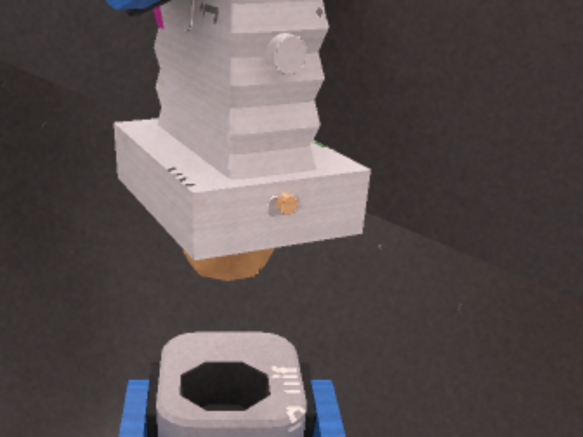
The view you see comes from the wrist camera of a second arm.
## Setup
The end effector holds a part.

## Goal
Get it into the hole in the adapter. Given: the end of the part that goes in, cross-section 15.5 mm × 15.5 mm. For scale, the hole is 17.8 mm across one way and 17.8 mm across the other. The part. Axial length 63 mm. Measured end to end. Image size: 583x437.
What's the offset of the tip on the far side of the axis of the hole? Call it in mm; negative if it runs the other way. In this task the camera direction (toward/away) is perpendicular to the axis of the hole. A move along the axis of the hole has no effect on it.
-0.1

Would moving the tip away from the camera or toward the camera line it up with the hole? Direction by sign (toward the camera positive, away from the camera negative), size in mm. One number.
-0.1

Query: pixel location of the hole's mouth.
[224, 384]

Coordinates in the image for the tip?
[227, 264]

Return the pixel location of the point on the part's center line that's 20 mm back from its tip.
[229, 153]

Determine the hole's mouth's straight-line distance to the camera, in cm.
14.5 cm

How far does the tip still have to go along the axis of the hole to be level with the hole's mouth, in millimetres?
26.6 mm

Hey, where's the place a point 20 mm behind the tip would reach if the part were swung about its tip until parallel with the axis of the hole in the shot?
[229, 153]

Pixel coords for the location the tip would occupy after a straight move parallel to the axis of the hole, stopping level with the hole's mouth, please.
[225, 384]
